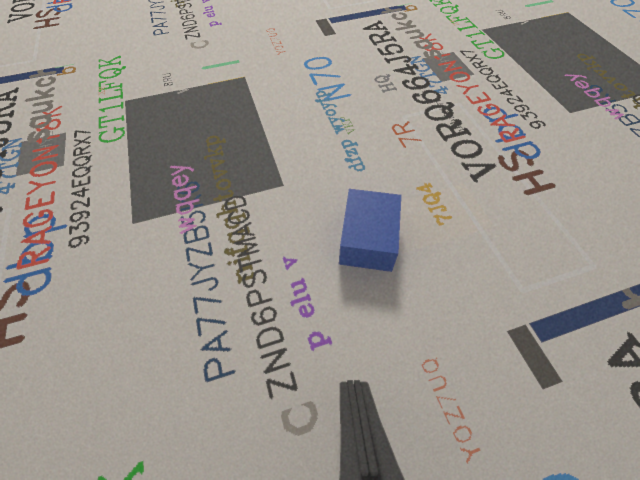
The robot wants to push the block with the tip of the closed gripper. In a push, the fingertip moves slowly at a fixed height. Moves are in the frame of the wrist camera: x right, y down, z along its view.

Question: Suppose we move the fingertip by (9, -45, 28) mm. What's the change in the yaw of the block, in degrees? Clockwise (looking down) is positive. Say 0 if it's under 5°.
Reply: 0
